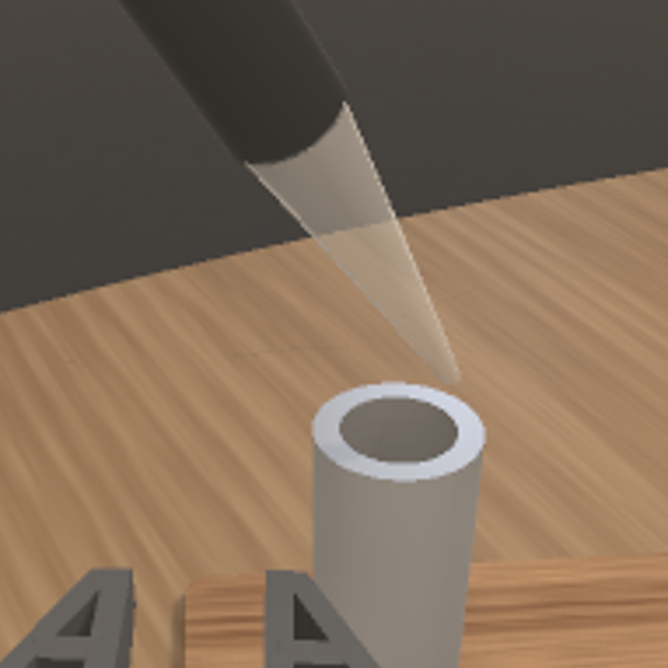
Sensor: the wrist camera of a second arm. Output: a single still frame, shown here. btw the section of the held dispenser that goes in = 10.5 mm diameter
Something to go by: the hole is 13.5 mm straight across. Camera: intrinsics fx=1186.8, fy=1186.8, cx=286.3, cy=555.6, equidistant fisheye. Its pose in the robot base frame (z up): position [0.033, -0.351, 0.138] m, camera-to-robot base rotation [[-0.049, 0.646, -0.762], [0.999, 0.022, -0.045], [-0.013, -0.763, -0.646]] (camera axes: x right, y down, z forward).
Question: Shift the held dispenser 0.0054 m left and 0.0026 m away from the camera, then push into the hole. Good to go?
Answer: Not yet. Swing the held dispenser's top 25° right and 19° away from the camera, pivoting on its lower end. Then make that move, and push it straight in.
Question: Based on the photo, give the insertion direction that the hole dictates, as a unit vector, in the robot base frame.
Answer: [0.00, 0.00, -1.00]
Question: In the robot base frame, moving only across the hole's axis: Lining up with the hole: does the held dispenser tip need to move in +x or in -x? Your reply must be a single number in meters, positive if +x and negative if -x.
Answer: -0.0030
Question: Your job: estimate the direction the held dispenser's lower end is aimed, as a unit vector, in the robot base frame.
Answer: [-0.25, 0.45, -0.86]
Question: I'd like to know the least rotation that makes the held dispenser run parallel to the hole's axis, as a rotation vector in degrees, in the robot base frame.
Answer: [-27, -15, 0]
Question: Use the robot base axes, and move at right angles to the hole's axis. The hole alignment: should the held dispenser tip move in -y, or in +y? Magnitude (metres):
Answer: -y, 0.0052 m
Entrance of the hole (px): (398, 428)
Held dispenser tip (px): (451, 377)
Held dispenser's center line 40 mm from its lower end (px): (271, 96)
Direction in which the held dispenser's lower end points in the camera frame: [0.47, 0.50, 0.73]
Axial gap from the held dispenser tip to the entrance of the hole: 0.0088 m
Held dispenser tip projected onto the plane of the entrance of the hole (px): (445, 445)
